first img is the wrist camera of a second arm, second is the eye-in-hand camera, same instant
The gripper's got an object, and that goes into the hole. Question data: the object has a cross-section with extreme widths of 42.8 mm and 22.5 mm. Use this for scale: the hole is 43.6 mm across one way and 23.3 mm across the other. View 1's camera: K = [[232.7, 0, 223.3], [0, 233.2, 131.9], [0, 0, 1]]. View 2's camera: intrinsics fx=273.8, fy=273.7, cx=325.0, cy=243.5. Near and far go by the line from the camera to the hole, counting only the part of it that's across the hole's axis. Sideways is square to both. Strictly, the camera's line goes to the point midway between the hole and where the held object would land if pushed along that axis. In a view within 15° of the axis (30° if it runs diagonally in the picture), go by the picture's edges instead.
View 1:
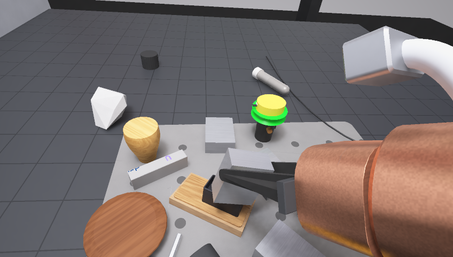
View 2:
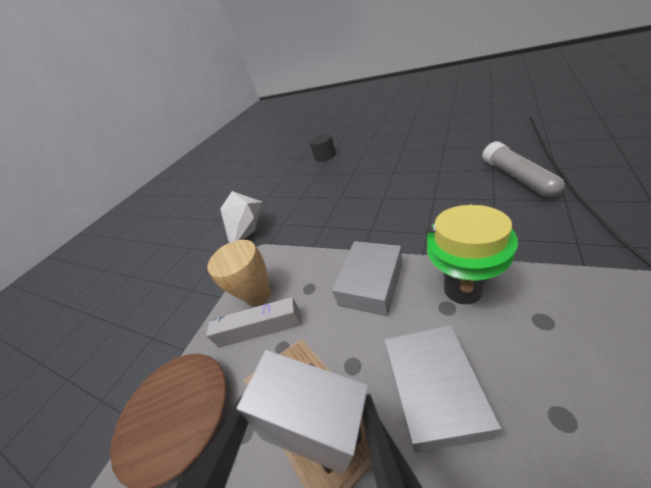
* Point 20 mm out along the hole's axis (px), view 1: [229, 175]
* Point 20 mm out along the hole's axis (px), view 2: [311, 387]
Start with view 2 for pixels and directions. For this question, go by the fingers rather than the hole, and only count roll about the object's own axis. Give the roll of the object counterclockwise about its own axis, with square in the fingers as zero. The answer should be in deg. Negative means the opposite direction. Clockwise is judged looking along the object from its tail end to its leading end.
-19.2
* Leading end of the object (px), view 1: [231, 194]
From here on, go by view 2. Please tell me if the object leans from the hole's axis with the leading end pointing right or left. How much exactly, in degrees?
2.8° left
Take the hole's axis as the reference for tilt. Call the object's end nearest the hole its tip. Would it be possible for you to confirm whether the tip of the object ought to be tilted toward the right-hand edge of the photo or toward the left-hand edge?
It ought to be tilted toward the right-hand edge.
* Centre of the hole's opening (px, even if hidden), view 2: [316, 404]
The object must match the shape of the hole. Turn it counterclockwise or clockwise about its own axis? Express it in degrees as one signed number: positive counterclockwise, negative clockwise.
-32.9
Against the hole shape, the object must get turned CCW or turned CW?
CW
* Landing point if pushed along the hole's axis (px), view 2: [310, 434]
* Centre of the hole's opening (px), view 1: [226, 188]
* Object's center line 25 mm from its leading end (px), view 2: [307, 418]
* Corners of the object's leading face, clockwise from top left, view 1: [211, 184], [246, 188], [251, 205], [213, 202]
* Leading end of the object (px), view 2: [309, 430]
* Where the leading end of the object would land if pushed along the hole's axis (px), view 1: [230, 198]
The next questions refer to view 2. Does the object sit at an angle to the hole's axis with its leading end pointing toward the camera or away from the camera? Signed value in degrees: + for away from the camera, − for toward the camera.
10.9
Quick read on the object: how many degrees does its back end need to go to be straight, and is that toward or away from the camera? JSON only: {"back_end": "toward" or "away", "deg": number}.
{"back_end": "away", "deg": 10.9}
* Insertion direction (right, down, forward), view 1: [-0.14, 0.84, 0.53]
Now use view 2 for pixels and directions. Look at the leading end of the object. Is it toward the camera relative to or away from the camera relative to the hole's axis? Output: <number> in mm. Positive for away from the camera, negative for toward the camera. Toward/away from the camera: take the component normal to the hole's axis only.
-12.7
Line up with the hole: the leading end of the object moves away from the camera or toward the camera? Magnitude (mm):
12.7 mm away
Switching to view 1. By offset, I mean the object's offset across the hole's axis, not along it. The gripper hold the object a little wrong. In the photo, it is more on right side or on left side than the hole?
Right side
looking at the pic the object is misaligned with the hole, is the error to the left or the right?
to the right
